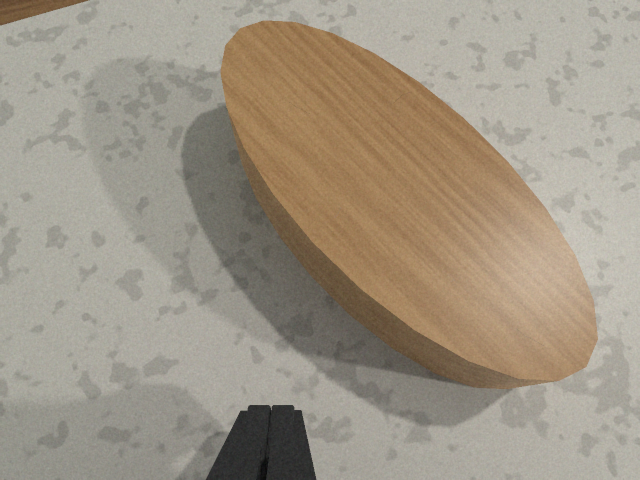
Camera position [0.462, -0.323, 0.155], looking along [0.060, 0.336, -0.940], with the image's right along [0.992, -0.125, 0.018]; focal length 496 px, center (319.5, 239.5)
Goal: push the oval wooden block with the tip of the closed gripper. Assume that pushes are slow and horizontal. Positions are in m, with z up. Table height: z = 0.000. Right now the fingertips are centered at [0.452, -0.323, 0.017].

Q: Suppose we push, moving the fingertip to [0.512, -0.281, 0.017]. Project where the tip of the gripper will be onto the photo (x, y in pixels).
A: [461, 249]

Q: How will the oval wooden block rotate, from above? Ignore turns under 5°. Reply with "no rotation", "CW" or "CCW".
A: CCW
